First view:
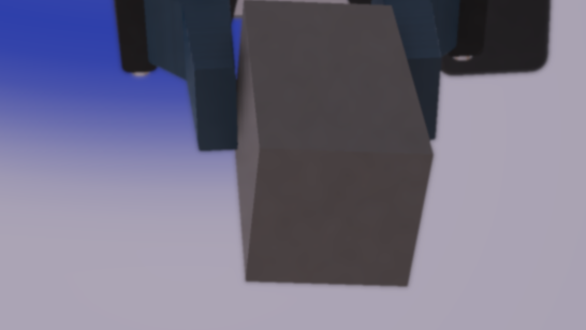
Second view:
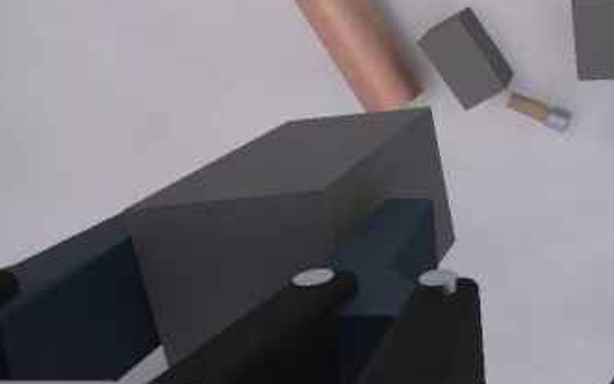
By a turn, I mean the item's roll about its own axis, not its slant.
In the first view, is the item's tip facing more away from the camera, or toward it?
toward

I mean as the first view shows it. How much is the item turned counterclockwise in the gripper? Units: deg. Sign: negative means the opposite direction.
-6
